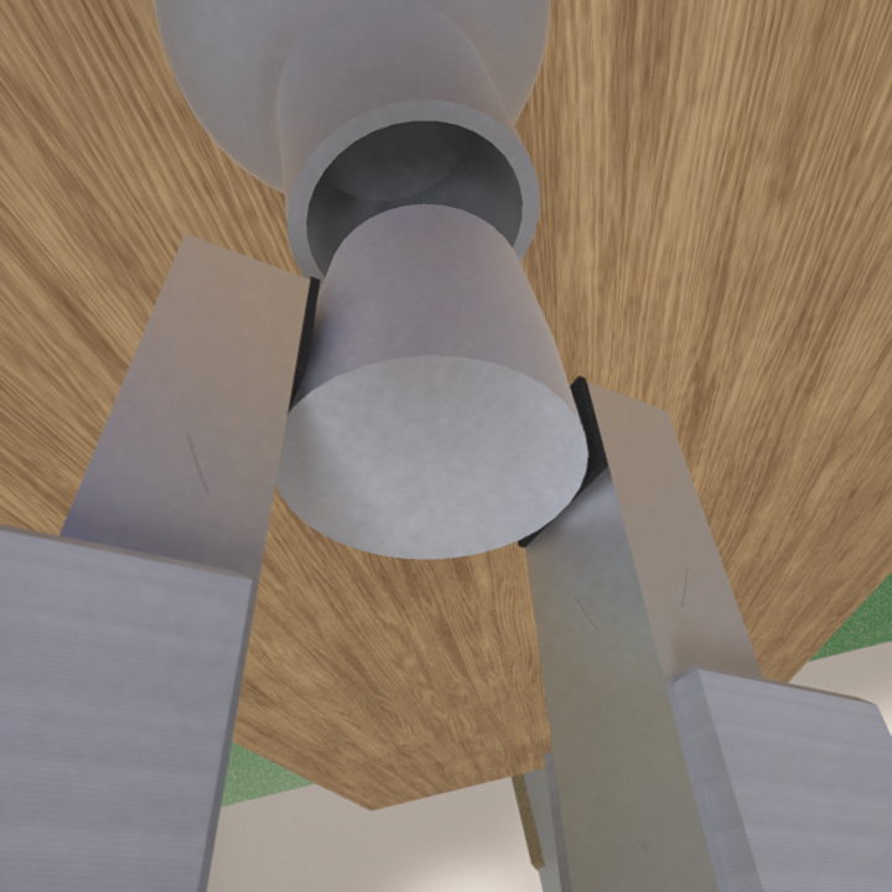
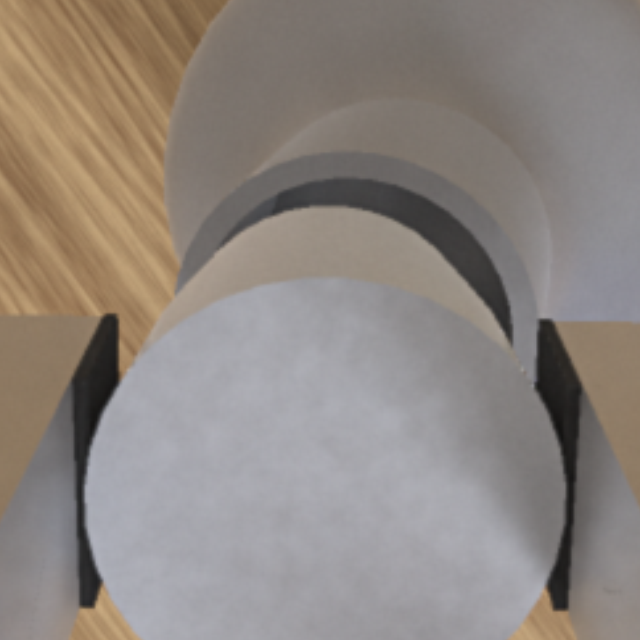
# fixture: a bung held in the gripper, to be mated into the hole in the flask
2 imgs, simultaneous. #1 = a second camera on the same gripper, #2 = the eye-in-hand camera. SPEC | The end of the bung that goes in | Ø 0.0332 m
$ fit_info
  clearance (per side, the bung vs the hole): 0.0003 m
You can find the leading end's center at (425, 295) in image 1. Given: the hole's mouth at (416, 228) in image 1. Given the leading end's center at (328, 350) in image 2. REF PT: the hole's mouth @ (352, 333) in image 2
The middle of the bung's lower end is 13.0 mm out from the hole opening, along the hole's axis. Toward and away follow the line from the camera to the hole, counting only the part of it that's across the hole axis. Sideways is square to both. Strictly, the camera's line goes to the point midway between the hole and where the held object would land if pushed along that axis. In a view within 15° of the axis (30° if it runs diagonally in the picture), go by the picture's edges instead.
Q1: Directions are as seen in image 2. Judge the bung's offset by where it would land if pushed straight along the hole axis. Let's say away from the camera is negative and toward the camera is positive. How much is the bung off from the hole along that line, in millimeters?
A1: +2.2 mm
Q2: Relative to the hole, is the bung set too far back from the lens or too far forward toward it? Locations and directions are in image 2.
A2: Too far forward toward the lens, 2.2 mm.
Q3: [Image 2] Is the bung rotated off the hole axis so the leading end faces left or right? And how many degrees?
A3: 9 degrees left
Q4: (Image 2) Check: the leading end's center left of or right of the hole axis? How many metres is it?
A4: 0.0013 m left
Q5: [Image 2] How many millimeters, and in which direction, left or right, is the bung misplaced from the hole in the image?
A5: 1.3 mm, left
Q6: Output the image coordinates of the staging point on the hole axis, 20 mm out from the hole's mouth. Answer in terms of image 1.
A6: (441, 314)
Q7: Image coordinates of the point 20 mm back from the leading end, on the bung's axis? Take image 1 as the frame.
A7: (428, 390)
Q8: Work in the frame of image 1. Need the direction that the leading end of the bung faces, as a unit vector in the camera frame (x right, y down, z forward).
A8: [-0.04, -0.75, 0.66]
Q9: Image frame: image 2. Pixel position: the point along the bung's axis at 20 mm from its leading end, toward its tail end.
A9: (327, 432)
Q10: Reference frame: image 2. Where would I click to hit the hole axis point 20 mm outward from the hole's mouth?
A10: (316, 401)
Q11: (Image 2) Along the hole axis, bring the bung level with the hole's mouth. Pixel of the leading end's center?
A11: (351, 310)
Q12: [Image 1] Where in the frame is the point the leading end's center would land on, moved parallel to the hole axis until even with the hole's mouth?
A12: (411, 241)
